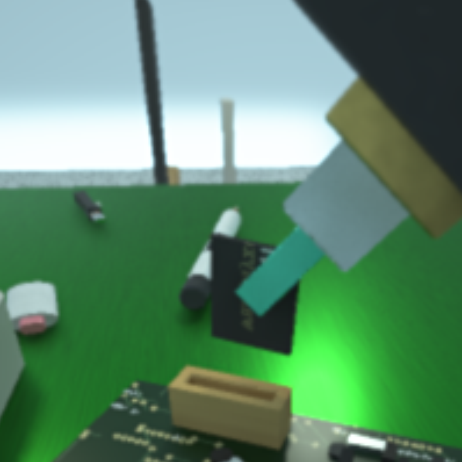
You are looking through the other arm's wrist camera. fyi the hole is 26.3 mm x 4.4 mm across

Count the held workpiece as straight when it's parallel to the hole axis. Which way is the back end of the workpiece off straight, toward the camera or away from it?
Toward the camera, by 8°.

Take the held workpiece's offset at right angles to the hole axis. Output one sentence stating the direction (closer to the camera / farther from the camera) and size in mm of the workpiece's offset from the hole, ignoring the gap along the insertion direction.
The workpiece is 8 mm farther from the camera.

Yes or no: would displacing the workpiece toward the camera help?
Yes

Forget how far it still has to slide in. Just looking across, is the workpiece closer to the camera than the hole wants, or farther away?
farther away

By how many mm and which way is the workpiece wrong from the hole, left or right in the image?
6 mm right

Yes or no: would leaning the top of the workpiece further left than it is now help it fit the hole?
yes

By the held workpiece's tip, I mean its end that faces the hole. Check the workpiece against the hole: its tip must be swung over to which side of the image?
Right
